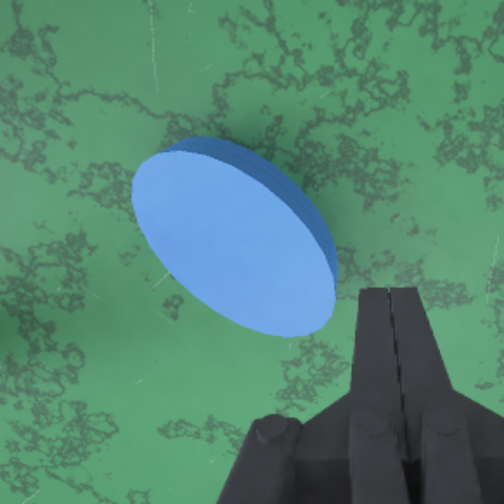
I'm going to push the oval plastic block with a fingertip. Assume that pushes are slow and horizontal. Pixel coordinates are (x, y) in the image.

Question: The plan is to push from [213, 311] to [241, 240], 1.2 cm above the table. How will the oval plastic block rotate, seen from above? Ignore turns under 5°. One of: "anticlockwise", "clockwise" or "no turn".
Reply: no turn
